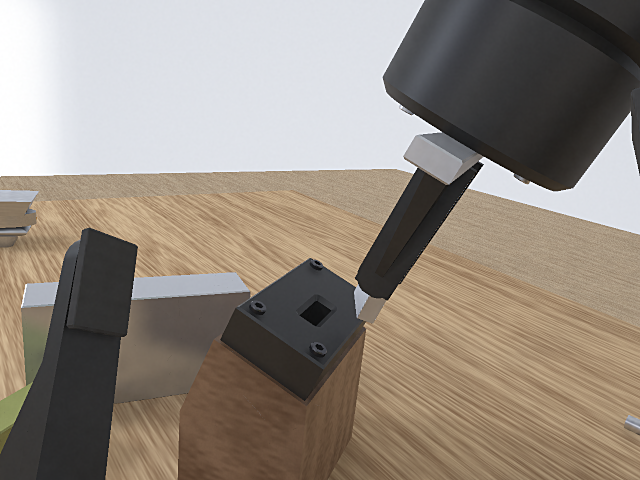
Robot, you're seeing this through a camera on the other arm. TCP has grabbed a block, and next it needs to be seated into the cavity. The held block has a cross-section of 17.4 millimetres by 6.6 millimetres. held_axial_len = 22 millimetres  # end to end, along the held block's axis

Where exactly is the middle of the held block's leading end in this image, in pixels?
(363, 307)

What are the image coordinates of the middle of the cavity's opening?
(317, 309)

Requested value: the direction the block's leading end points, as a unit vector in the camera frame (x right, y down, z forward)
[-0.39, 0.82, 0.42]

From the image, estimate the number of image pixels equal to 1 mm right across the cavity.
2.6

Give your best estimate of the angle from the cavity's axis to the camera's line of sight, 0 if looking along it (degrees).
61

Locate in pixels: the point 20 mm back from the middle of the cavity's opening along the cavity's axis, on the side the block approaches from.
(340, 268)

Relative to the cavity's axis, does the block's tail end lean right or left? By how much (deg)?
2 degrees left

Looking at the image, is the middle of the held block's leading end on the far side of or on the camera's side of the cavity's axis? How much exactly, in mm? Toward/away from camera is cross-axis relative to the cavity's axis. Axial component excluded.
1.2 mm to the camera's side

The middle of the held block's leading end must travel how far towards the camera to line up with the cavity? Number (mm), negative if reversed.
-1.2

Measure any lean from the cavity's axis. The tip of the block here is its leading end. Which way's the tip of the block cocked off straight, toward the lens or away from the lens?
Away

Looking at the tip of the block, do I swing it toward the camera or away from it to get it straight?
Toward

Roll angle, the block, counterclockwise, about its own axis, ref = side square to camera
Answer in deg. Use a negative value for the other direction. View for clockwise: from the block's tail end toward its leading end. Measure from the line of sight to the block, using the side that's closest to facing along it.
20

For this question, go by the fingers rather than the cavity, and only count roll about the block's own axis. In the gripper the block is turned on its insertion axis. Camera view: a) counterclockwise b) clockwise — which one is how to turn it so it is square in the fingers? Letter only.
b

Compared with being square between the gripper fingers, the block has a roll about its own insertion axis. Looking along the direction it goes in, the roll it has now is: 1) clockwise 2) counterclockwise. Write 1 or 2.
2

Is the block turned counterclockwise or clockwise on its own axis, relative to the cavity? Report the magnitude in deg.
25 degrees counterclockwise

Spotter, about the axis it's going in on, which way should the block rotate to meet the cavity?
Clockwise

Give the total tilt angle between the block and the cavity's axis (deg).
3
